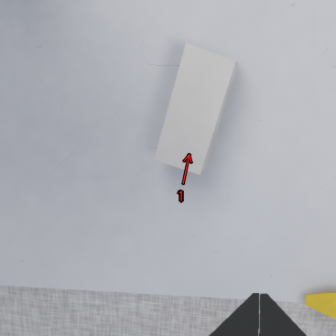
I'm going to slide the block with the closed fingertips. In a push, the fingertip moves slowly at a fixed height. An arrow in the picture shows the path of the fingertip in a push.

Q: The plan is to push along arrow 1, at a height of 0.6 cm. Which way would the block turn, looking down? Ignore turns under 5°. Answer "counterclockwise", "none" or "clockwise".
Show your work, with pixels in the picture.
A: The push goes from [183, 183] to [189, 154].
In the picture, it goes mostly up.
The center of mass is at [196, 110].
The push's line passes through the center of mass.
Pushing up, through the center of mass, slides it with almost no turn.
Answer: none
